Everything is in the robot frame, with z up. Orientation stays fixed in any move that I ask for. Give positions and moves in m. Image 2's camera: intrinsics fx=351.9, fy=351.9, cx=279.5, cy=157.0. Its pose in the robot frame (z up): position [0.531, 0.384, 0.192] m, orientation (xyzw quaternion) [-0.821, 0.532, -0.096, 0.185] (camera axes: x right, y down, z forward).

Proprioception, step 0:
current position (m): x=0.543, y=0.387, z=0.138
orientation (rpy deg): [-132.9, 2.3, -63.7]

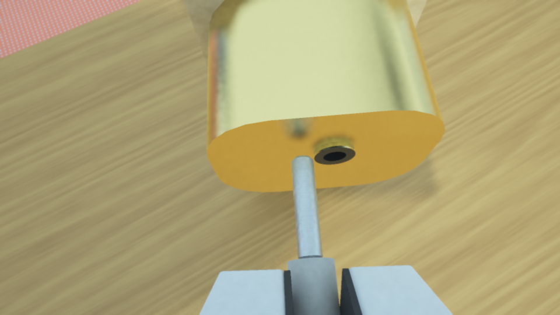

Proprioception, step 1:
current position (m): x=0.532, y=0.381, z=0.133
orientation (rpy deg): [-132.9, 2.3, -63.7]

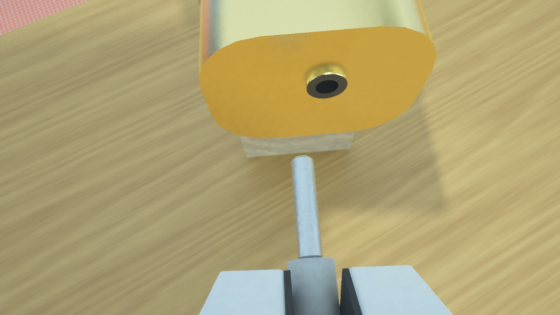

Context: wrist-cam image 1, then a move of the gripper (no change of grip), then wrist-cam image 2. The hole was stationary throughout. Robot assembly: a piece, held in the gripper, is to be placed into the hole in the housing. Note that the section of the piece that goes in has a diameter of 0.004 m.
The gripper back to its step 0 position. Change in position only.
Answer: x=0.011, y=0.006, z=0.005

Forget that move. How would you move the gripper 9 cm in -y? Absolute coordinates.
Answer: x=0.532, y=0.291, z=0.133
